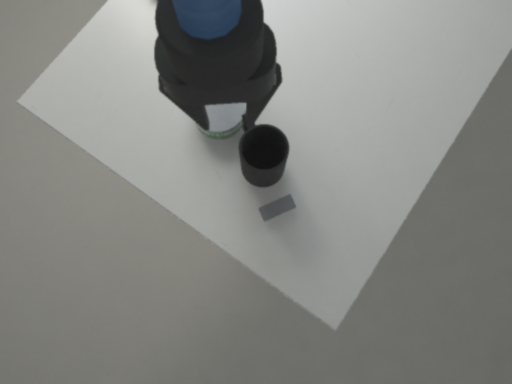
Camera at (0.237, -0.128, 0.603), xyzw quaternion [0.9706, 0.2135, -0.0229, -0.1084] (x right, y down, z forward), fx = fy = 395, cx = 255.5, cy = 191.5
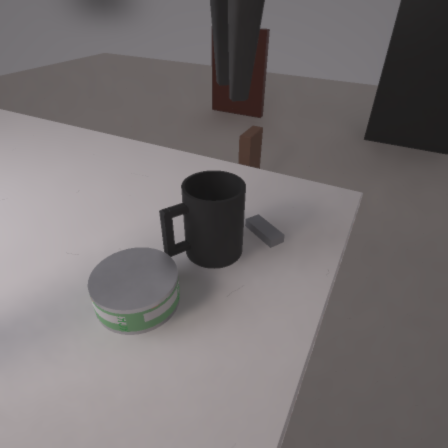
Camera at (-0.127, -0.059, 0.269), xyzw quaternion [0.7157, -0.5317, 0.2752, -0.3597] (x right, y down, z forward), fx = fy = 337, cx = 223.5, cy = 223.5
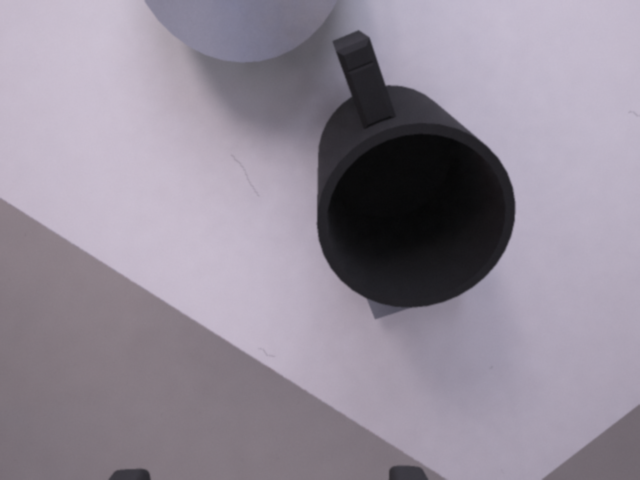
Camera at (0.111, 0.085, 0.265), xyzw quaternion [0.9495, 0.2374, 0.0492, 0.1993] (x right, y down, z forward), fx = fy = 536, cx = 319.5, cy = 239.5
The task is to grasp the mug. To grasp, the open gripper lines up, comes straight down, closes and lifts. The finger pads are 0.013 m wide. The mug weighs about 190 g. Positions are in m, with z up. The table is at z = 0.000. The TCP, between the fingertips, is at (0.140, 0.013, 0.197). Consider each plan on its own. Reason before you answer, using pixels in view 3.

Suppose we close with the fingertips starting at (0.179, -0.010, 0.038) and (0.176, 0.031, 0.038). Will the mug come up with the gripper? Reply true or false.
Open fingertips: (352, 270) and (392, 196)
Their height above the table: 0.038 m
Way in: clear.
The fingers overlap it by 0.052 m from their tips.
Width at the pads: 0.004 m
Once gripped, the pads press on it head-on.
Weight: about 190 g
Center of mass: (392, 166), 0.038 m horizontally from the middle of where it's gripped
The pads can hold that.
Answer: true

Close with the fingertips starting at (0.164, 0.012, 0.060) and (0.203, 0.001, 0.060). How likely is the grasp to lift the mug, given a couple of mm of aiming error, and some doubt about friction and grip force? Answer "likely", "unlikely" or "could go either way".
Open fingertips: (349, 238) and (416, 297)
Their height above the table: 0.060 m
Way in: a finger hits the mug at (343, 277).
Answer: unlikely

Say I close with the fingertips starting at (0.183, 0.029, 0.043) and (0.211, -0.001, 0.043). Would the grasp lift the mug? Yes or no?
Open fingertips: (403, 210) and (421, 289)
Their height above the table: 0.043 m
Way in: clear.
The fingers overlap it by 0.047 m from their tips.
Width at the pads: 0.003 m
Once gripped, the pads press on it head-on.
Weight: about 190 g
Center of mass: (392, 166), 0.039 m horizontally from the middle of where it's gripped
The pads can hold that.
Answer: Yes

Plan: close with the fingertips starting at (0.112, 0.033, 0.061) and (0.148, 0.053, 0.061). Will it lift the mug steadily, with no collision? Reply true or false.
Open fingertips: (258, 137) and (365, 136)
Their height above the table: 0.061 m
Way in: a finger hits the mug at (373, 141).
Answer: false

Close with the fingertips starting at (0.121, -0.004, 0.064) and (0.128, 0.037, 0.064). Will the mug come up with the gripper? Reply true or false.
Open fingertips: (238, 228) and (299, 149)
Their height above the table: 0.064 m
Way in: clear.
Between the pads: nothing. They close 0.005 m to the side of it.
Answer: false

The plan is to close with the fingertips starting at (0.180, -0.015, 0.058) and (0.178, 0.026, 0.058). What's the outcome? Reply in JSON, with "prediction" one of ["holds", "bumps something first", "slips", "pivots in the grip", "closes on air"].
Open fingertips: (351, 301) and (394, 223)
Their height above the table: 0.058 m
Way in: clear.
The fingers overlap it by 0.032 m from their tips.
Width at the pads: 0.004 m
Once gripped, the pads press on it about 5° from head-on.
Weight: about 190 g
Center of mass: (392, 166), 0.038 m horizontally from the middle of where it's gripped
The pads can hold that.
Answer: {"prediction": "holds"}

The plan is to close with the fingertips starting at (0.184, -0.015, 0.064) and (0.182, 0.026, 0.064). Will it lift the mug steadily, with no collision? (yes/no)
Open fingertips: (360, 312) and (405, 232)
Their height above the table: 0.064 m
Way in: clear.
The fingers overlap it by 0.025 m from their tips.
Width at the pads: 0.005 m
Once gripped, the pads press on it head-on.
Weight: about 190 g
Center of mass: (392, 166), 0.038 m horizontally from the middle of where it's gripped
The pads can hold that.
Answer: yes
